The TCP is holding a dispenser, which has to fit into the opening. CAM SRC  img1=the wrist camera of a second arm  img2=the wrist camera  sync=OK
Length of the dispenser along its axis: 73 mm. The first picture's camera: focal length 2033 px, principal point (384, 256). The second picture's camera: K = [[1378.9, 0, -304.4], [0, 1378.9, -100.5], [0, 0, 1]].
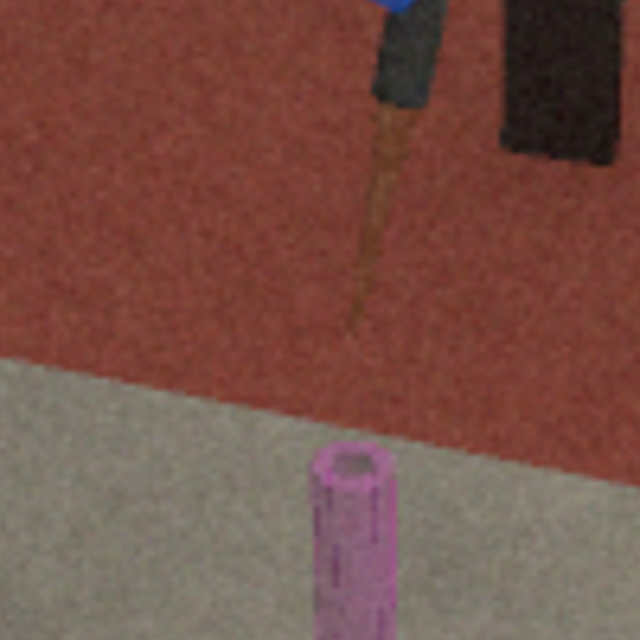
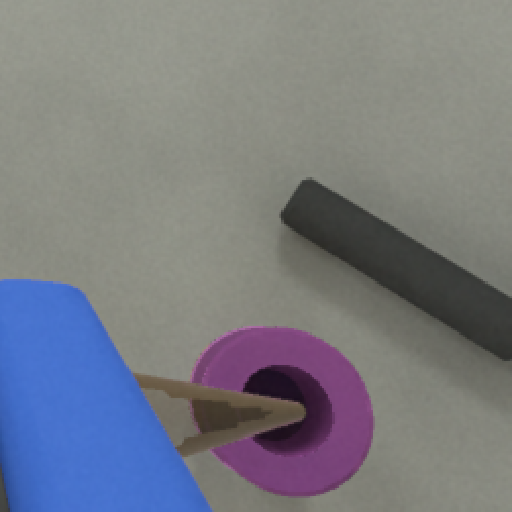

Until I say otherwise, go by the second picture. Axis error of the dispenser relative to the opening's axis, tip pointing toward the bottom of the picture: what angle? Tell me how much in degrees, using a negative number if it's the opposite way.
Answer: 0
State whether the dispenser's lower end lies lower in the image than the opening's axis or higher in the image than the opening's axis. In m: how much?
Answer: 0.000 m
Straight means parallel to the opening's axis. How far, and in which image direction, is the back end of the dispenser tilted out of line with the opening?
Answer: 20° to the left
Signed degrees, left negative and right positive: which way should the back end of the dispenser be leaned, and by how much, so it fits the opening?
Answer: +20°
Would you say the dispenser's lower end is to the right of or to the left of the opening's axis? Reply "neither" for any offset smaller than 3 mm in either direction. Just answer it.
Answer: neither
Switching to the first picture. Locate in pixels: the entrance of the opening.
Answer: (352, 463)
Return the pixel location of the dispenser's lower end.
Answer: (351, 342)
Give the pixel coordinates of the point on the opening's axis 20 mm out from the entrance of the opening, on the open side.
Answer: (348, 355)
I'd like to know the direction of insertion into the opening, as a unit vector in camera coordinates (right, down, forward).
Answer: [0.02, 0.86, 0.51]
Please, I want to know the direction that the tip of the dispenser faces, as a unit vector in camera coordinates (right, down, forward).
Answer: [-0.19, 0.95, 0.24]
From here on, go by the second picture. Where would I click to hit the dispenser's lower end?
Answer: (296, 411)
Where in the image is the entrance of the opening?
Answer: (285, 410)
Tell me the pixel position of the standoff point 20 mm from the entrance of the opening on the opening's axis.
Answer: (299, 415)
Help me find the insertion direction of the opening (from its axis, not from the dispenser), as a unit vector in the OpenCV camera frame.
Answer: [0.33, 0.31, 0.89]
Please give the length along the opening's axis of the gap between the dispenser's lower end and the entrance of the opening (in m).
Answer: 0.022
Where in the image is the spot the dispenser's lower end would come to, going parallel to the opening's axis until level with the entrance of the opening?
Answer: (281, 406)
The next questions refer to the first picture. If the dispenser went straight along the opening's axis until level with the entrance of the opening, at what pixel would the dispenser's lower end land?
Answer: (355, 463)
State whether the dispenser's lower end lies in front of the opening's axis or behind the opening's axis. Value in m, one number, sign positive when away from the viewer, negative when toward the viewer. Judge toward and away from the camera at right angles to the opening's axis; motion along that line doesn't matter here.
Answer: 0.000
